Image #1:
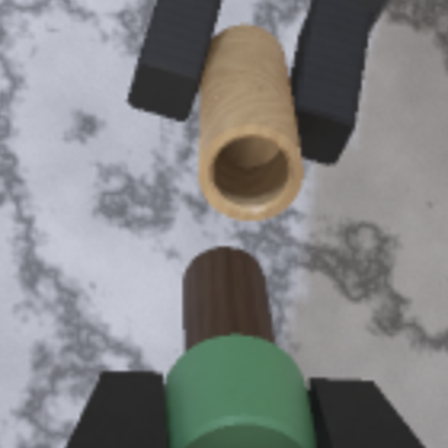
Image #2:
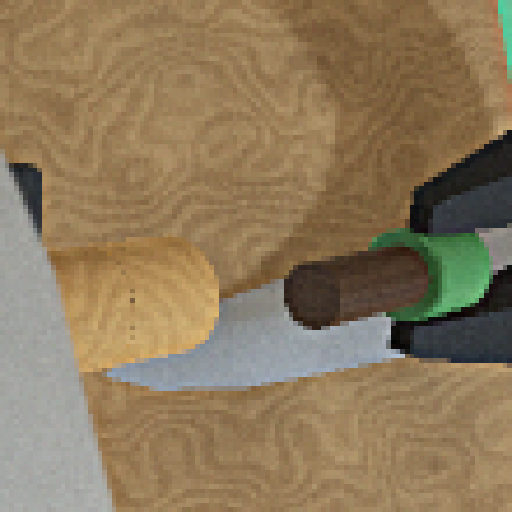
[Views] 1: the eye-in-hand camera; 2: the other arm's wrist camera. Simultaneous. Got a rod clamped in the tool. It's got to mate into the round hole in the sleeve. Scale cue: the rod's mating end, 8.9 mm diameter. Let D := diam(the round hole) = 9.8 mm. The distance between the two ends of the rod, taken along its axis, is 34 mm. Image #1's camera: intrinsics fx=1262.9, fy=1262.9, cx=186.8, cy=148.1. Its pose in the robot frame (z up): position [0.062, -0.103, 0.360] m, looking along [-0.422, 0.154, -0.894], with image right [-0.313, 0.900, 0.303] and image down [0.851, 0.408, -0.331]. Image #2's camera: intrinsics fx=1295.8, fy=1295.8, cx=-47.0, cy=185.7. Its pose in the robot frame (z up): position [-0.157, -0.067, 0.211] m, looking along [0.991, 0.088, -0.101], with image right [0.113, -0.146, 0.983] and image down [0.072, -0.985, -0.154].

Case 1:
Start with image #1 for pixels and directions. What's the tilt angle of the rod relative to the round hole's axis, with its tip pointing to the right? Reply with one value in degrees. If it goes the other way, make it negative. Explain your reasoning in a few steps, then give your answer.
Tip at (224, 284)
20 mm back along its center line: (233, 388)
If it were straight, that would be at (225, 391)
The difference has a component of 8.1 px to the right
At about 10.99 px/mm, that's 8.1 / 10.99 = 0.7 mm
Its tail end leans asin(0.7 / 20) = 2° that way, so its tip points to the left
So: -2
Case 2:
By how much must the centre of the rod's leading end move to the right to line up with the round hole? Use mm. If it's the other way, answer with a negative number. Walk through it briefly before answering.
Tip at (224, 284), round hole at (250, 174)
Gap along the axis ≈ 28.8 mm
Pushed straight in, it lands at (222, 172)
Its miss has a component of 28.3 px to the left
Scale that way ≈ 7.9 px/mm
Offset = 28.3 / 7.9 = 3.6 mm
So: +3.6
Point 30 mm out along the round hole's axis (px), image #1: (258, 291)
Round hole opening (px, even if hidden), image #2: (172, 293)
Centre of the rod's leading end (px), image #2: (311, 296)
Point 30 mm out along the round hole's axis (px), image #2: (321, 269)
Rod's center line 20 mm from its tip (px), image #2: (396, 276)
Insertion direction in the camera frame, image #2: [-0.76, 0.05, -0.65]
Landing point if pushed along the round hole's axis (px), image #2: (168, 323)
